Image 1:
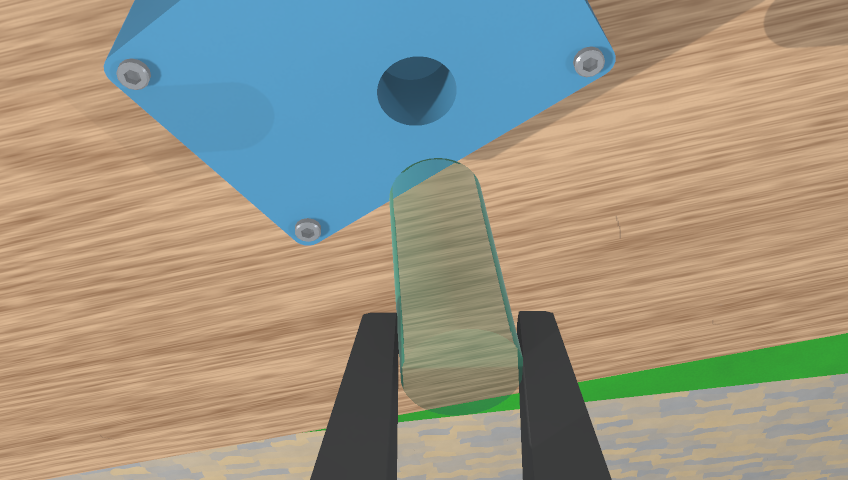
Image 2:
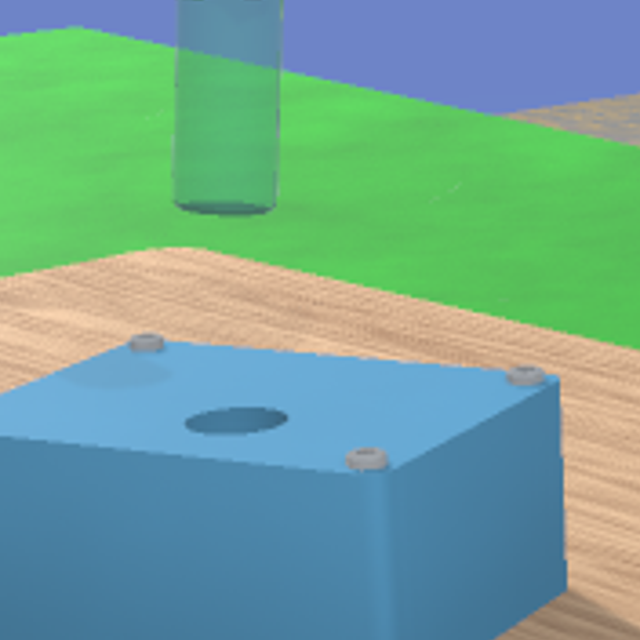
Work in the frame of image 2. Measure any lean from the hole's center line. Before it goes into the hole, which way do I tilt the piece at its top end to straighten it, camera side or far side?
Camera side
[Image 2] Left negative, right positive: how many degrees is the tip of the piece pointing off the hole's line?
-6°
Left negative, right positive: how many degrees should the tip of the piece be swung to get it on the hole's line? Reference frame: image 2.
6°
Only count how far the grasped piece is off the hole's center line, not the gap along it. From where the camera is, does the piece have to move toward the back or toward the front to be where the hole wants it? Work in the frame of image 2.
back
